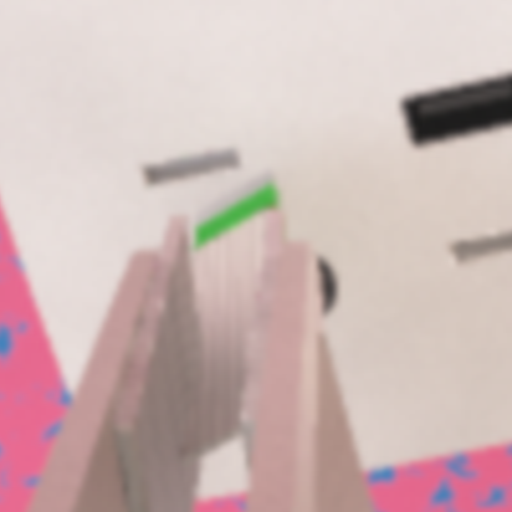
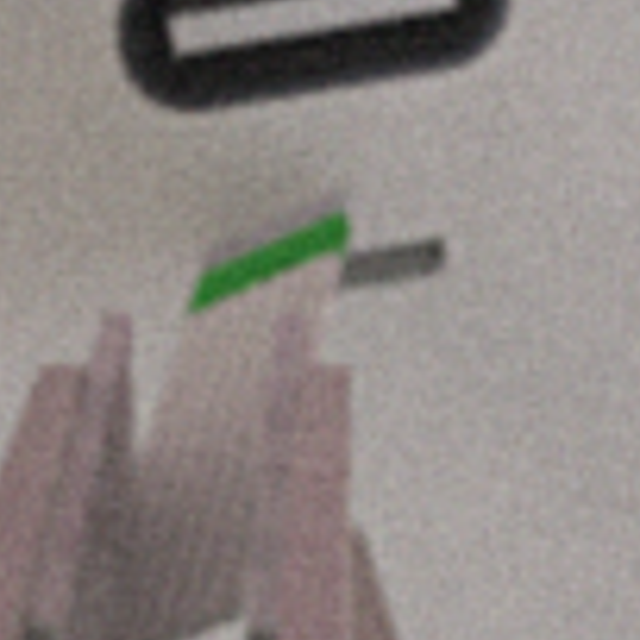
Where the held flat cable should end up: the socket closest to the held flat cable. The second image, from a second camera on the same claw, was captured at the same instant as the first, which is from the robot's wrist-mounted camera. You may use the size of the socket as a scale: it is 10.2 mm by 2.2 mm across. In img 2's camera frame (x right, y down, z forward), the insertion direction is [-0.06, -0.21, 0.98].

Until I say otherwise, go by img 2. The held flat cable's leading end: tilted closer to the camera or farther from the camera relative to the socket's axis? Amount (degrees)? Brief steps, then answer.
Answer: Leading end at (282, 226)
30 mm back along its center line: (221, 439)
If it were straight, that would be at (284, 408)
The difference has a component of 29.5 px farther from the camera
At about 19.14 px/mm, that's 29.5 / 19.14 = 1.5 mm
Its rear end leans asin(1.5 / 30) = 3° that way, so its leading end points closer to the camera
Answer: Closer, 3°
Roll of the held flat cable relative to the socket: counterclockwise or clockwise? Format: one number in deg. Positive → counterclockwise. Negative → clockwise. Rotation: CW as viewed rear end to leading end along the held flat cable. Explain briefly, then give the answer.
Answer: Across its leading end, its midline runs from (212, 258) to (352, 194)
Matched to the socket, that would run from (204, 236) to (360, 215)
So it's rolled about 17° counterclockwise
Answer: 17
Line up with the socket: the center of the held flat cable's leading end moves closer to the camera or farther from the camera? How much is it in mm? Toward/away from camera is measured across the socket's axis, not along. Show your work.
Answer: Img 2: leading end at (282, 226), socket at (358, 271)
Img 1: leading end at (236, 195), socket at (191, 167)
Let g be the gap along the axis, d the offset away from img 2's camera, and s the offset to the right in img 2
s ≈ -4.3 mm
In img 2 it looks -3.0 mm out along the axis: 0.31 g + 0.95 d + 0.04 s = -3.0
In img 1 it looks 1.2 mm out along the axis: 0.41 g - 0.82 d + 0.39 s = 1.2
Solving: g = 0.6 mm, d = -3.2 mm
Answer: Farther, 3.2 mm
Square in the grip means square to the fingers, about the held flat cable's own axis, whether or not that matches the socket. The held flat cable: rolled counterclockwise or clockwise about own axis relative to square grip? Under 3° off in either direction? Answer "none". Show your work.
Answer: Across its leading end, its midline runs from (212, 258) to (352, 194)
Square in the fingers, that would run from (202, 224) to (361, 228)
So it's rolled about 27° counterclockwise
Answer: Counterclockwise
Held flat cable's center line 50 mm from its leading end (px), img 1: (234, 426)
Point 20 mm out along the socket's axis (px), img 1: (164, 252)
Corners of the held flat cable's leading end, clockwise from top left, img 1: (195, 212), (271, 168), (277, 177), (202, 221)
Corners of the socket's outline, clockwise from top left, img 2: (268, 268), (441, 238), (447, 273), (275, 303)
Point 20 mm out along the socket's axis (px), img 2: (368, 389)
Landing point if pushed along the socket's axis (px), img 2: (282, 222)
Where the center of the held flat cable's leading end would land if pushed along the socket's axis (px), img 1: (237, 192)
